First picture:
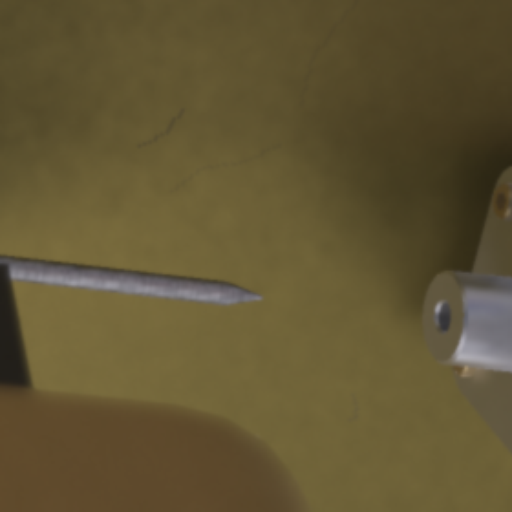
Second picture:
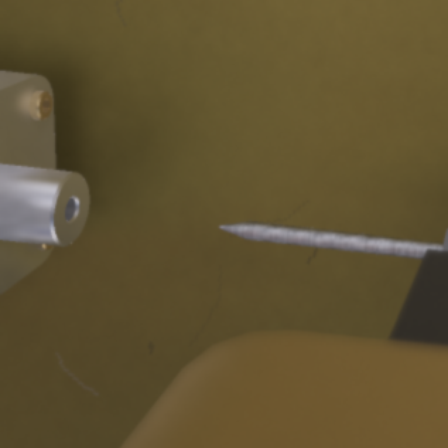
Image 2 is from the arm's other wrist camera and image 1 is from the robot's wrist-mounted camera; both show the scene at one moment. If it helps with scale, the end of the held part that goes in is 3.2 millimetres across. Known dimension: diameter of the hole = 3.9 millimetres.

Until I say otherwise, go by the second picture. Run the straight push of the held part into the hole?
Yes. It's lined up and straight, so guide it straight in.
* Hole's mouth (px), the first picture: (442, 316)
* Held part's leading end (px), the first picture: (261, 297)
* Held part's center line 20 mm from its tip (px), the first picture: (115, 280)
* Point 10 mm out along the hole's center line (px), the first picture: (370, 309)
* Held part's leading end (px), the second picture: (220, 226)
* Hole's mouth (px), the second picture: (72, 209)
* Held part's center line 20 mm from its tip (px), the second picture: (337, 240)
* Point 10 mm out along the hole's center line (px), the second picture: (131, 216)
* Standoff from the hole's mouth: 25.2 mm
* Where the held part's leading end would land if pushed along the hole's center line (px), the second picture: (71, 210)
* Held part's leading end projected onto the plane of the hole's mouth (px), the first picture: (443, 317)
